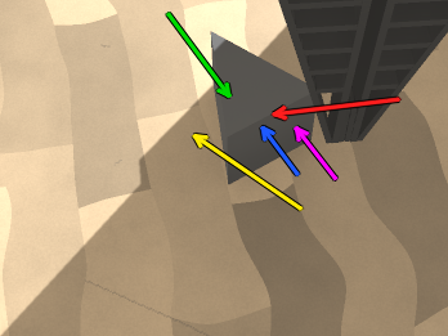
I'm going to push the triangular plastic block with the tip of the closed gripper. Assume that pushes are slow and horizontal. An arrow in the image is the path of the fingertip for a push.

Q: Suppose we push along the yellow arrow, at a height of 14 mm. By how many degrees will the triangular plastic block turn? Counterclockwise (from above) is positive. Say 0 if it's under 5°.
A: -52
